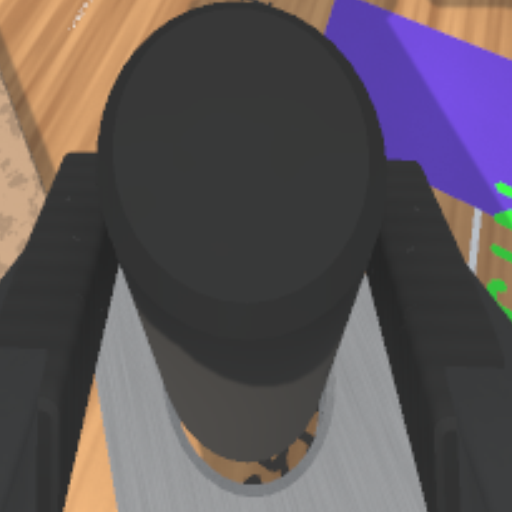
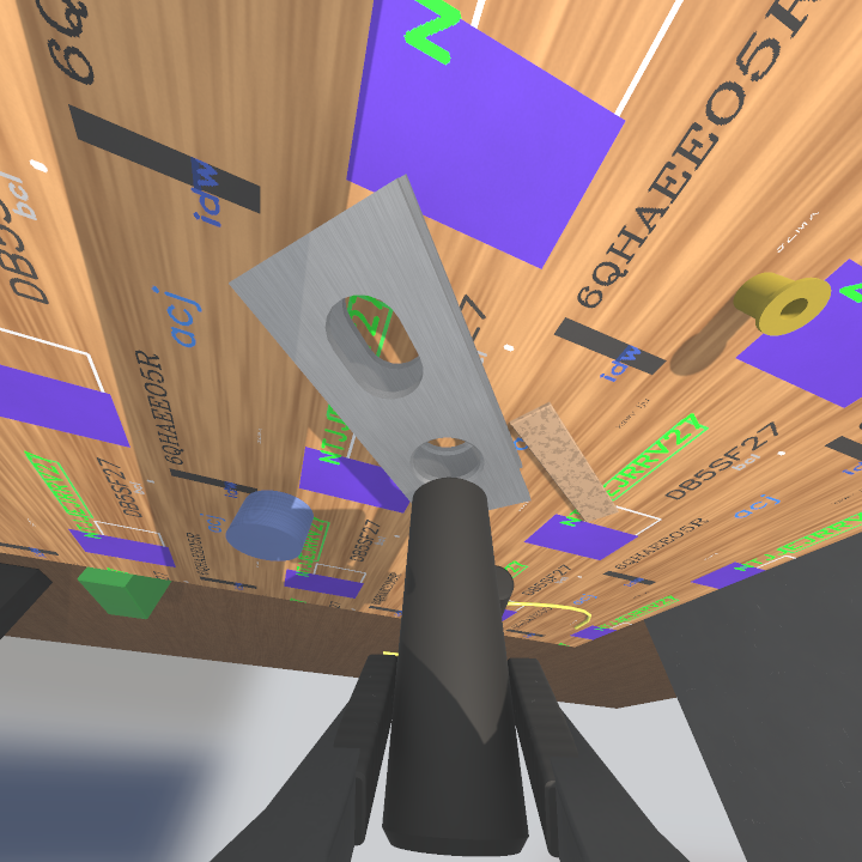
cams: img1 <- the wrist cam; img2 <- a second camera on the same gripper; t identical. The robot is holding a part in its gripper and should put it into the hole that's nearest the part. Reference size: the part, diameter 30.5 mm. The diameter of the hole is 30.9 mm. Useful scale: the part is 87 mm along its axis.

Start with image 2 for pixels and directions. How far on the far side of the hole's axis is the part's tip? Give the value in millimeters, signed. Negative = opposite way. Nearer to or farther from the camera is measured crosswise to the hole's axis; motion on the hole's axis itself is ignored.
+1
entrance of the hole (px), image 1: (247,360)
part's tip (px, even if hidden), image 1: (242,333)
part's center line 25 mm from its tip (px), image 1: (241,295)
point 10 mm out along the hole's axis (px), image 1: (247,348)
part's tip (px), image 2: (449,498)
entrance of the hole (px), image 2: (446,464)
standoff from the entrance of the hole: 18 mm
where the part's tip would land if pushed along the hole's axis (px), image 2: (449,465)
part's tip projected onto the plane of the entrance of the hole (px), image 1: (242,356)
